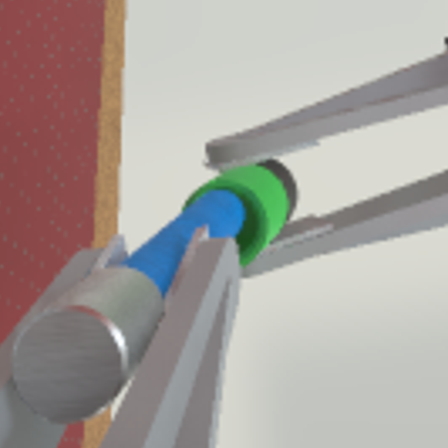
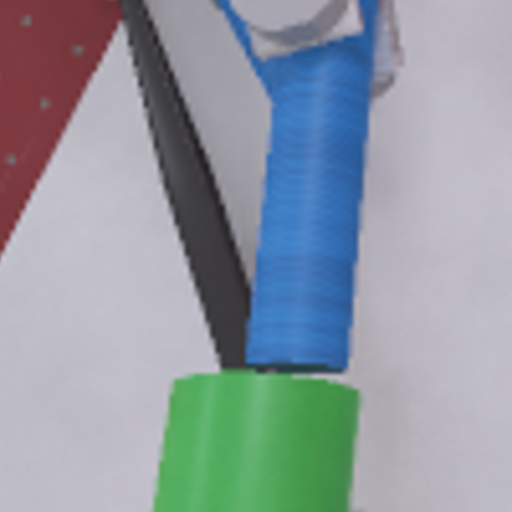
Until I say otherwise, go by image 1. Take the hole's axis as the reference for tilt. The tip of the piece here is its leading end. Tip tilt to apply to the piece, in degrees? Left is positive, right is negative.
-5°
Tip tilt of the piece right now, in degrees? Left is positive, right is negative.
+5°
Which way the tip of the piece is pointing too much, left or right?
It points too much to the left.
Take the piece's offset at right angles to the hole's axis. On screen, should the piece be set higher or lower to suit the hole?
lower
